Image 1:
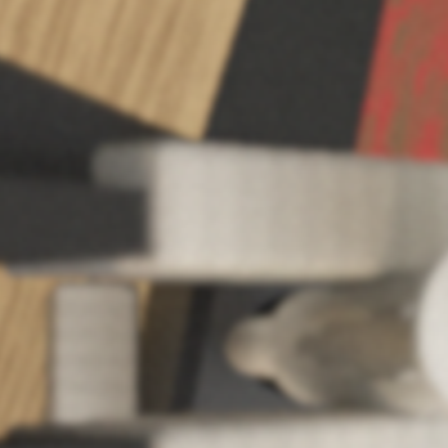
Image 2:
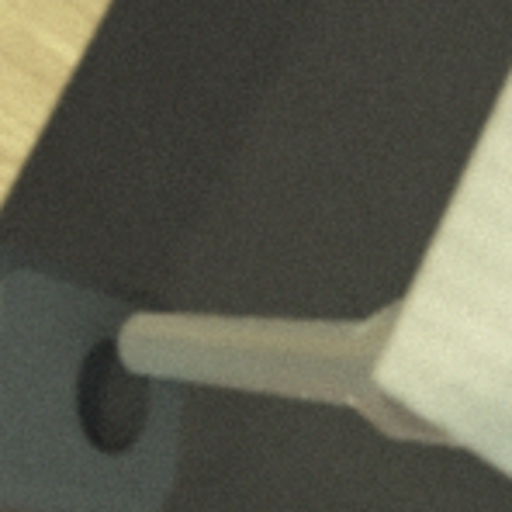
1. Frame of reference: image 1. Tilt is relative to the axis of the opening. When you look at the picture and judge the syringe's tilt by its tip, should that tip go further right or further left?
The tip should go further right.
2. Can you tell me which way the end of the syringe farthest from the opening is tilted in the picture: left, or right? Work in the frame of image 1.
Right
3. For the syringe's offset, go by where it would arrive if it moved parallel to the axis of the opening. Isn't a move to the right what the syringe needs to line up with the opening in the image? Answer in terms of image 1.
Yes
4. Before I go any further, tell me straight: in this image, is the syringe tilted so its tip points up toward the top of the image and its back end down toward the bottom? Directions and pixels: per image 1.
Yes
